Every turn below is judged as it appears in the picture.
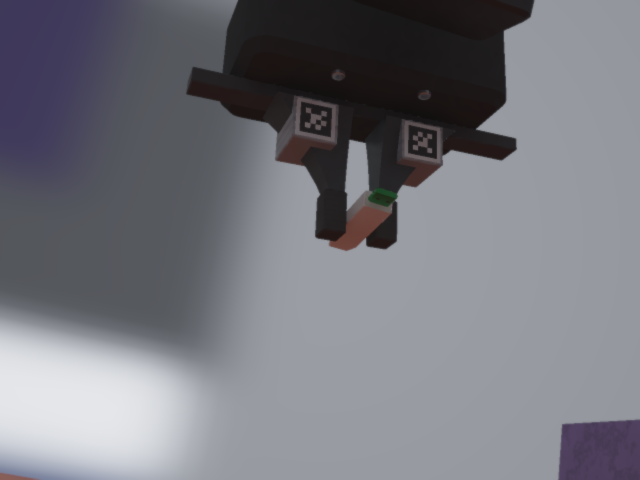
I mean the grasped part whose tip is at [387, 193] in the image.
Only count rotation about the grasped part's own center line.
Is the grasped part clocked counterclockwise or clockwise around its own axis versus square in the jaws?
clockwise
